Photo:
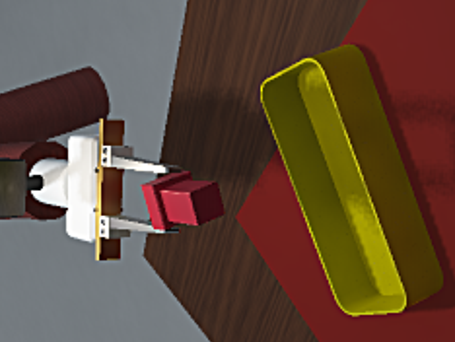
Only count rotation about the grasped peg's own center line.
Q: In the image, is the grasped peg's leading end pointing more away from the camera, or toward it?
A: Toward

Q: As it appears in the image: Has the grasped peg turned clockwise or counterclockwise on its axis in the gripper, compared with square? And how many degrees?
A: 19° counterclockwise
